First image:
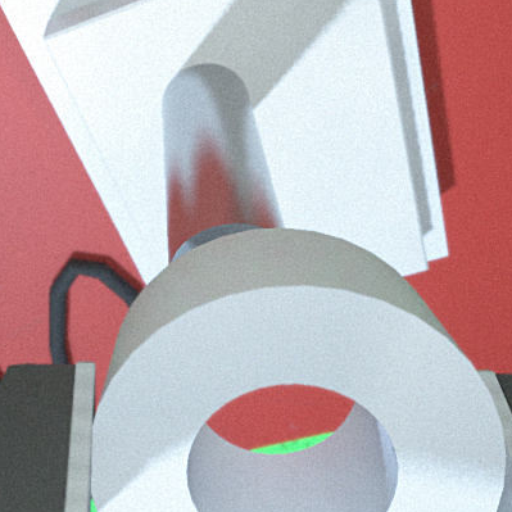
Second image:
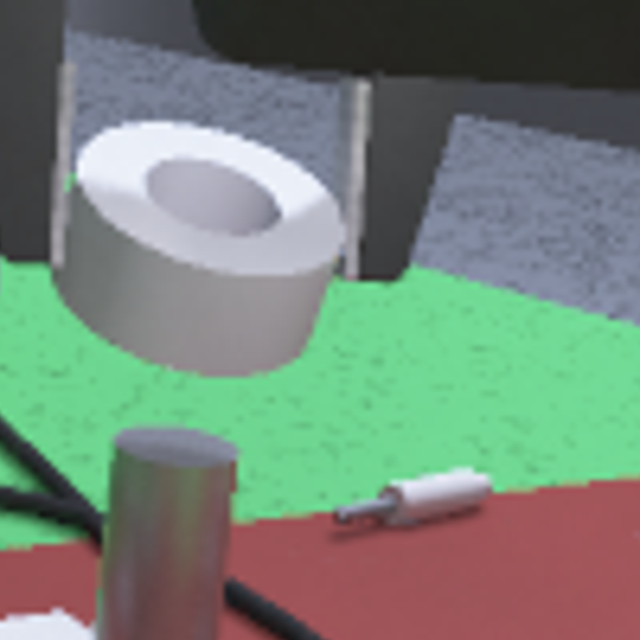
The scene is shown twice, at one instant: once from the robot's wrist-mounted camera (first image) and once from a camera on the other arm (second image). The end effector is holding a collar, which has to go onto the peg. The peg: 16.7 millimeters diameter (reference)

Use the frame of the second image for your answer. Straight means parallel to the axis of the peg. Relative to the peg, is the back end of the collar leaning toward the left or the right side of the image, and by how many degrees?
Toward the right side, 10 degrees
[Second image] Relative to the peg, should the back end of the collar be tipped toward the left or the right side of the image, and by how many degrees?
Toward the left side, 10 degrees
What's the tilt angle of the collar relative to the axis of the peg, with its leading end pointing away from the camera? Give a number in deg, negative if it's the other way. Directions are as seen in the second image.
+18
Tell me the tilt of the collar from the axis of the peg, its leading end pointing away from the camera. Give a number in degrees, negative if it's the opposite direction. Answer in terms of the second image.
+18
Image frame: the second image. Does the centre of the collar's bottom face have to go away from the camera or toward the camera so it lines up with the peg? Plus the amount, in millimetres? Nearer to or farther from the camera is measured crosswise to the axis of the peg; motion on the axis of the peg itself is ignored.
Away, 3 mm
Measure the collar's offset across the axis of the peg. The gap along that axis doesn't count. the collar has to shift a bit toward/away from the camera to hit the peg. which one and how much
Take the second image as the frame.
away, 3 mm
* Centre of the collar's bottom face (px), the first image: [273, 382]
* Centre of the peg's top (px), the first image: [231, 273]
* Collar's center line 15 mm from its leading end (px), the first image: [290, 473]
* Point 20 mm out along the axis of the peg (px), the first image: [250, 393]
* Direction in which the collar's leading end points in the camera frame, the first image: [0.08, -0.30, 0.95]
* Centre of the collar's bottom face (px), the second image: [180, 295]
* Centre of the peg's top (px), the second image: [175, 445]
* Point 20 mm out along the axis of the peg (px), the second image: [191, 297]
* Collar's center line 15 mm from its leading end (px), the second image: [211, 198]
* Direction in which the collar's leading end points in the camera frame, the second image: [-0.22, 0.86, 0.47]
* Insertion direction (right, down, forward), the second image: [-0.09, 0.98, 0.17]
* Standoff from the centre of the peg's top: 21 mm
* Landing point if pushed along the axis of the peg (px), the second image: [164, 451]
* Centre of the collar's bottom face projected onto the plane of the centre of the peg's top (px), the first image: [249, 257]
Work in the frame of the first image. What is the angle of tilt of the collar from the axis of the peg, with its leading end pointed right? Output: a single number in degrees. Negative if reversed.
+1
